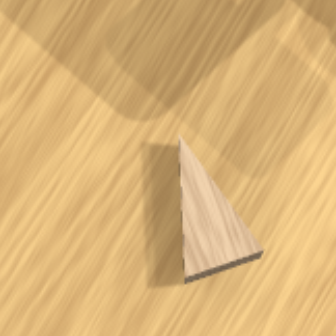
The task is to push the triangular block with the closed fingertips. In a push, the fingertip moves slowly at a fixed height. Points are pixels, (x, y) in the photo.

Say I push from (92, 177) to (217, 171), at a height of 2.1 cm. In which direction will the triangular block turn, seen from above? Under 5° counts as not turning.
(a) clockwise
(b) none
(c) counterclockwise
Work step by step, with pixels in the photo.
In the photo, it goes mostly right.
The center of mass is at (208, 224).
The push's line passes above the center of mass.
Pushing right, above the center of mass, turns it clockwise.
Answer: a
